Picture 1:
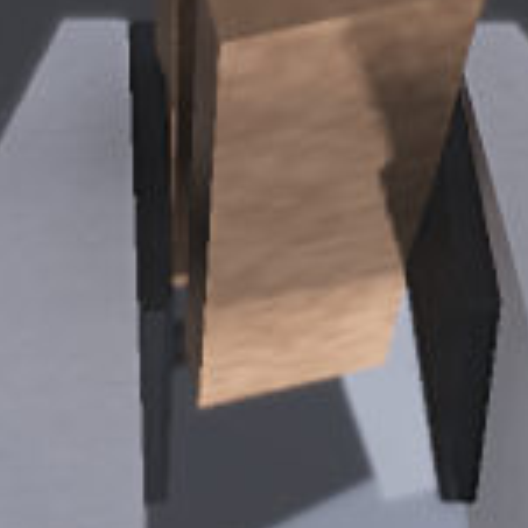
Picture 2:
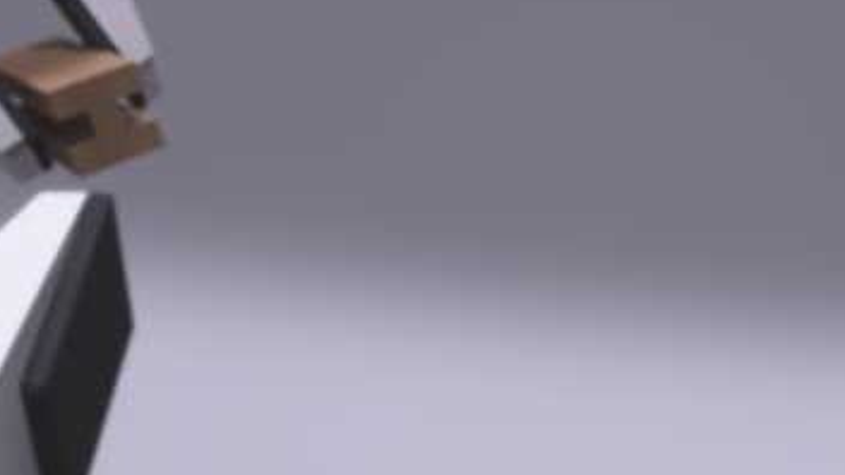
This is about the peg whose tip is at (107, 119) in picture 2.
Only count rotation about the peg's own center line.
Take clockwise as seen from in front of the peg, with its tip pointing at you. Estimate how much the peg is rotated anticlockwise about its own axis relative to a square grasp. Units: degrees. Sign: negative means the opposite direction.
-13
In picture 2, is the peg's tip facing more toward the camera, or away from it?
toward
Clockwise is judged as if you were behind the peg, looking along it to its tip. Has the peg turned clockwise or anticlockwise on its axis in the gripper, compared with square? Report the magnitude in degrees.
anticlockwise, 13°
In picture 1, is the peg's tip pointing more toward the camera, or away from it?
away
